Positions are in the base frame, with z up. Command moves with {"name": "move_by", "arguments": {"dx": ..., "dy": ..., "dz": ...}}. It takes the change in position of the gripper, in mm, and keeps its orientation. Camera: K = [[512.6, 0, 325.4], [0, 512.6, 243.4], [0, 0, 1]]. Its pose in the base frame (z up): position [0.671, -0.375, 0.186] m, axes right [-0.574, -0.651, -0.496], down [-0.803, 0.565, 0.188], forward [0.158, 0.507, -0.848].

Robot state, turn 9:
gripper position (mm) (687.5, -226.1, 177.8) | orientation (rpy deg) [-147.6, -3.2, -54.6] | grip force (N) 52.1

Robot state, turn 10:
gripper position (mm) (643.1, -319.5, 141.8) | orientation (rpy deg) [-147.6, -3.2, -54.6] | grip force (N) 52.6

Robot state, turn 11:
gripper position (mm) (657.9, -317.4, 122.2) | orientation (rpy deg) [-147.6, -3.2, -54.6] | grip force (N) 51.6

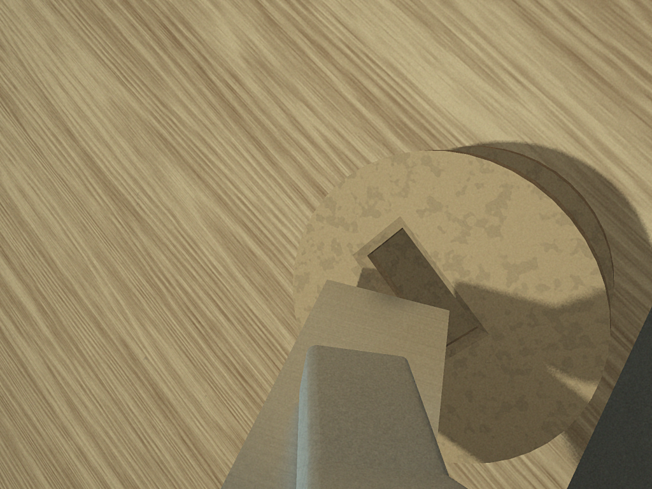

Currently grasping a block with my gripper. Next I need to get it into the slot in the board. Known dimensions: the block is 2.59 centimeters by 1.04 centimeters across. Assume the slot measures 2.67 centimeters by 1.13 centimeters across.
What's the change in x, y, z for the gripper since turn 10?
(14.8, 2.1, -19.6)

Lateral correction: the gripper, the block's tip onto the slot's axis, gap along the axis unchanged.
{"name": "move_by", "arguments": {"dx": -0.7, "dy": -5.9, "dz": 0.0}}

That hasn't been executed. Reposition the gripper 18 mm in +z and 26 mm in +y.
{"name": "move_by", "arguments": {"dx": 0.0, "dy": 26.0, "dz": 18.0}}
